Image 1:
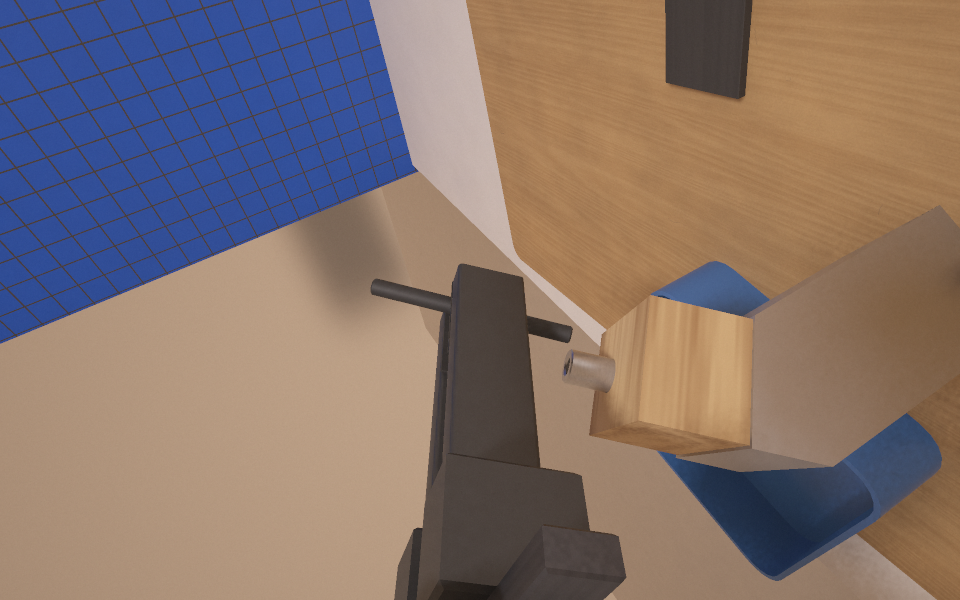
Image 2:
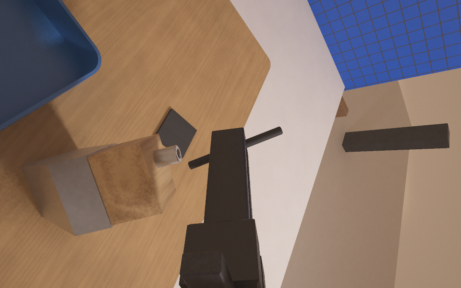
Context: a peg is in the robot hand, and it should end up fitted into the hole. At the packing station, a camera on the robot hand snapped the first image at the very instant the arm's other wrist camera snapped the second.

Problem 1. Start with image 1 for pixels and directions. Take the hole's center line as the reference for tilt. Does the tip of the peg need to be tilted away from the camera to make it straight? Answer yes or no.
yes

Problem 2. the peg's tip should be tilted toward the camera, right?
no

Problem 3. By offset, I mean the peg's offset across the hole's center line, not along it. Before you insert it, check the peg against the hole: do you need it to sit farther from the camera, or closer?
Farther

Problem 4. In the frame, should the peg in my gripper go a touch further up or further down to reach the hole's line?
down
